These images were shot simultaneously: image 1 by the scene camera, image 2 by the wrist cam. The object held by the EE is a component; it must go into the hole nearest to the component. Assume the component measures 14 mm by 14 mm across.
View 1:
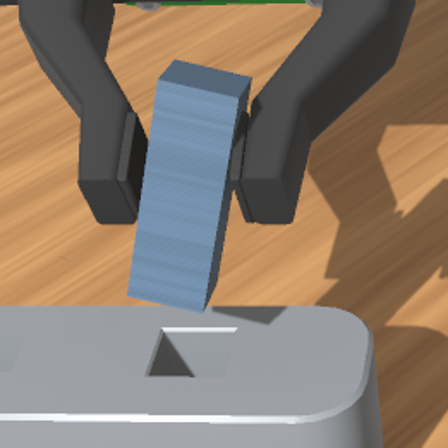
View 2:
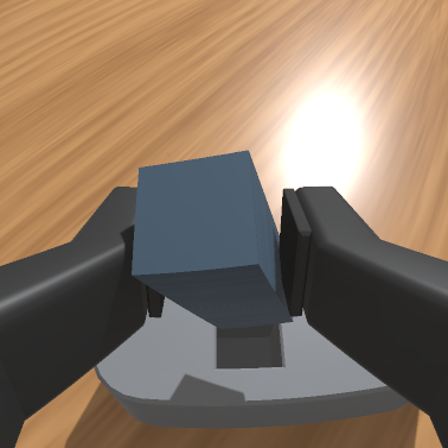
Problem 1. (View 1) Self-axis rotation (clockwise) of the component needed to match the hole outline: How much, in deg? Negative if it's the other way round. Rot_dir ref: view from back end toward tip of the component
0.0
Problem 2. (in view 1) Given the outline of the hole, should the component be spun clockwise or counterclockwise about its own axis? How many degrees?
0.0 degrees
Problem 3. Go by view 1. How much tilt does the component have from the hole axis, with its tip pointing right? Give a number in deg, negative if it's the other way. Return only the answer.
-18.2
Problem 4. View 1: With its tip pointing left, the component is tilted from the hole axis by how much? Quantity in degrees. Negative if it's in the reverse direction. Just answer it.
18.2
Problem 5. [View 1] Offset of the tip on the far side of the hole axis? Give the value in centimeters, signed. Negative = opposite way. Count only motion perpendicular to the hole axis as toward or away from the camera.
-0.32
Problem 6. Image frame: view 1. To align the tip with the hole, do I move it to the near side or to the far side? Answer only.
Far side
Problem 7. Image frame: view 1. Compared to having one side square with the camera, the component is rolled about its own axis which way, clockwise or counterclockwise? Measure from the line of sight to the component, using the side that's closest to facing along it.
Clockwise
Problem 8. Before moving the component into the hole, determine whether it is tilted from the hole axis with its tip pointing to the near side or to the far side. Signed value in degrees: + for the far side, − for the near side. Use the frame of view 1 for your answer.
-8.8
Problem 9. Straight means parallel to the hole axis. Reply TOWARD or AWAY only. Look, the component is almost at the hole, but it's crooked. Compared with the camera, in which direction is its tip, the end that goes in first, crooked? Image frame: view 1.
TOWARD
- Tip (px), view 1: (172, 290)
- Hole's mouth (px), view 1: (191, 351)
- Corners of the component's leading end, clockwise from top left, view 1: (144, 268), (217, 284), (202, 313), (126, 296)
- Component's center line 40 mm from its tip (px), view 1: (205, 80)
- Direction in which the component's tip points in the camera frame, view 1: [-0.21, 0.87, 0.46]
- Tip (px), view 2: (254, 291)
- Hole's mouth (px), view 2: (248, 338)
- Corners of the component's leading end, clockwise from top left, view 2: (218, 262), (286, 254), (293, 321), (220, 329)
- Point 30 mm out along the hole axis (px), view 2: (259, 274)
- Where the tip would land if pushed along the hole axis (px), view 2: (248, 325)
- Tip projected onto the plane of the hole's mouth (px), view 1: (187, 362)
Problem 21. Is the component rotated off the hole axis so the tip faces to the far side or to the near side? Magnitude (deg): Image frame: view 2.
Far side, 16.6 degrees
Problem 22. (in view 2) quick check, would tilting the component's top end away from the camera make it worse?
no
